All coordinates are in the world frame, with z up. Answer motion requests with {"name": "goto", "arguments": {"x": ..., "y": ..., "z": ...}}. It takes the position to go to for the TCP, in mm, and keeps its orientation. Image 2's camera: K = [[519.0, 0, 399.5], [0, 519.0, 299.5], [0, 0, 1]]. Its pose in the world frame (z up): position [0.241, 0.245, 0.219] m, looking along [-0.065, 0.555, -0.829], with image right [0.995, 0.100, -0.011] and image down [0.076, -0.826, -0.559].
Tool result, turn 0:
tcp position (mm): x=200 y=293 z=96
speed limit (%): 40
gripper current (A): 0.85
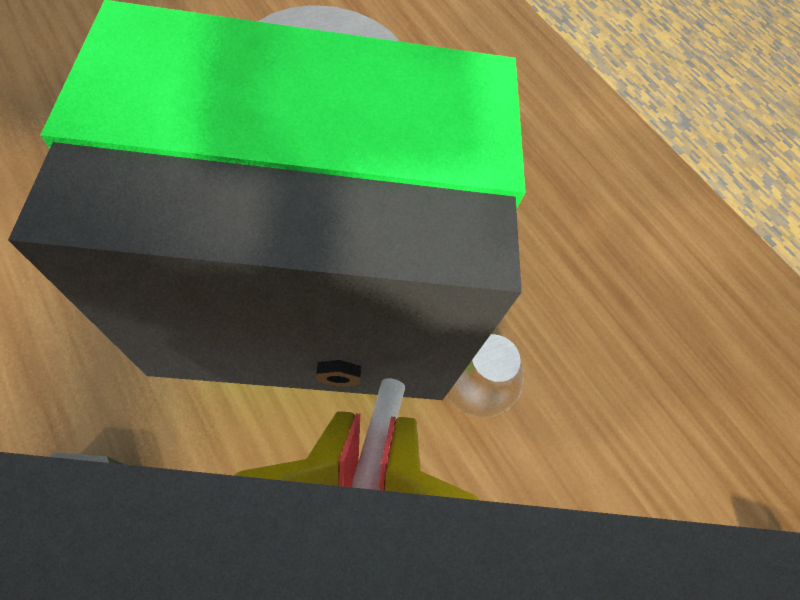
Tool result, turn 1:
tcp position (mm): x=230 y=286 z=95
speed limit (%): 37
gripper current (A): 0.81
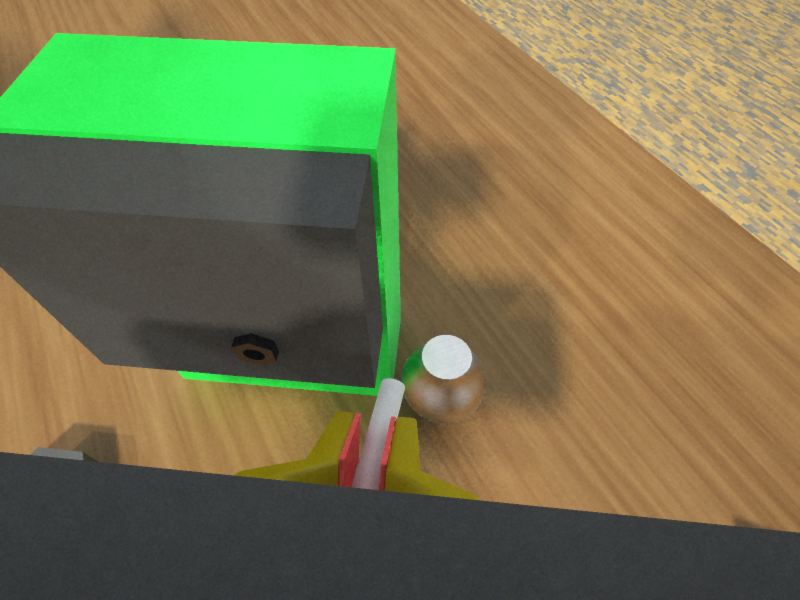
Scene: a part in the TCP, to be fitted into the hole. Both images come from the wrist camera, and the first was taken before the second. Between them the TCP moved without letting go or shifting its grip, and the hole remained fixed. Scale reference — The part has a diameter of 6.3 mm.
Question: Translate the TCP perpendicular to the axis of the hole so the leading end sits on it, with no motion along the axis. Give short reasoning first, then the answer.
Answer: Now at x=230 y=286 z=95
Move by x=-43 y=0 z=-11
x: 230 - 43 = 187
y: 286 + 0 = 286
z: 95 - 11 = 84
Answer: {"name": "goto", "arguments": {"x": 187, "y": 286, "z": 84}}
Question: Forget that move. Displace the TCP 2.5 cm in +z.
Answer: {"name": "goto", "arguments": {"x": 230, "y": 286, "z": 120}}
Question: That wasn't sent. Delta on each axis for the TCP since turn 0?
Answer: x=30 y=-7 z=-1
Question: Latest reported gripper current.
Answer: 0.81 A
